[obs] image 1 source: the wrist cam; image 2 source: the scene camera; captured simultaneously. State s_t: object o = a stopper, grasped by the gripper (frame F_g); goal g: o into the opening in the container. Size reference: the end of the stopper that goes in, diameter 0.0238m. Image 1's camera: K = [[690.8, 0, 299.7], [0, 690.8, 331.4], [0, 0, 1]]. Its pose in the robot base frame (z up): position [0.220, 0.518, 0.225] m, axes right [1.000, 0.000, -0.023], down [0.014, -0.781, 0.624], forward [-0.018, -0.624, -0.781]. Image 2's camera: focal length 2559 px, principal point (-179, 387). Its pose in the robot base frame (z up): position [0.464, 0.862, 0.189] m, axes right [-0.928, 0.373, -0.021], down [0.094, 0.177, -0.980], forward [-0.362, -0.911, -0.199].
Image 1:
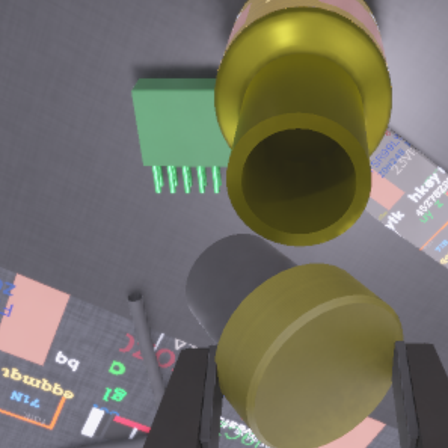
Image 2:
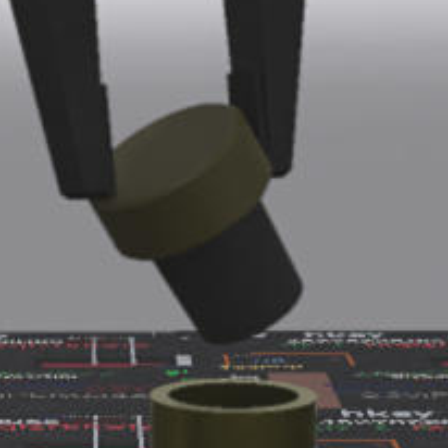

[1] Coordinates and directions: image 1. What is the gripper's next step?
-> Tilt the stopper's tail end 32 deg left and 7 deg to the far side, pivoting on its tip. Shift the stopper 11 mm right and 18 mm to the near side. Then push it straight in.

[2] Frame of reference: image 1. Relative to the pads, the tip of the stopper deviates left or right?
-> Left
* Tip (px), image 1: (233, 281)
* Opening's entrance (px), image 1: (298, 184)
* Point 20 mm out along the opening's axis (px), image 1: (296, 231)
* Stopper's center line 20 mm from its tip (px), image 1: (280, 328)
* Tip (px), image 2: (251, 308)
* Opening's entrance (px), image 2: (233, 395)
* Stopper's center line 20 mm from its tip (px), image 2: (204, 227)
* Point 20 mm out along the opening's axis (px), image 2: (234, 290)
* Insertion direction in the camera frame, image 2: [0.02, 0.98, 0.20]
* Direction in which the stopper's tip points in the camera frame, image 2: [0.51, 0.77, 0.39]
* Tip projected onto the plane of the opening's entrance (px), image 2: (250, 373)
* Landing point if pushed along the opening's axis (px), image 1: (239, 249)

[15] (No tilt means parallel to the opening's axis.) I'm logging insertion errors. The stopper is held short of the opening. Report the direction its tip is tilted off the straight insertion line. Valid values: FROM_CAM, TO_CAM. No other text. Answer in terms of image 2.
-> FROM_CAM

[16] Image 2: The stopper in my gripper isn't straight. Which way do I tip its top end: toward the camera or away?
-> Away from the camera.

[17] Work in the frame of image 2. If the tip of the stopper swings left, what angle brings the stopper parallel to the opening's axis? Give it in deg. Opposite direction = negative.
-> 27

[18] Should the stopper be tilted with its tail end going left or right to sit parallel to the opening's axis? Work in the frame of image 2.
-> Right
